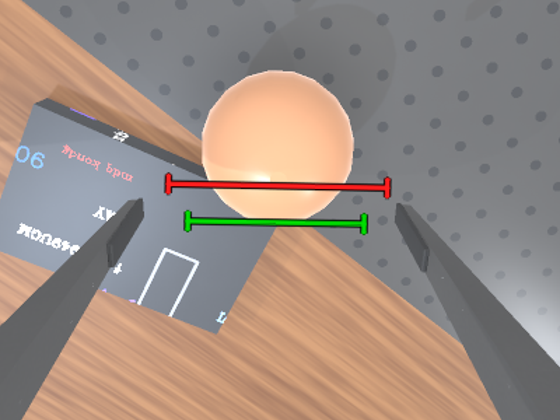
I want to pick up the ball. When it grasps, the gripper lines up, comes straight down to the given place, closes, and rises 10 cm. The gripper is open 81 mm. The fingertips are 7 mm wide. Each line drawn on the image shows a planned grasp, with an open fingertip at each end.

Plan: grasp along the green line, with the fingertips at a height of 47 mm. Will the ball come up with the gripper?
No
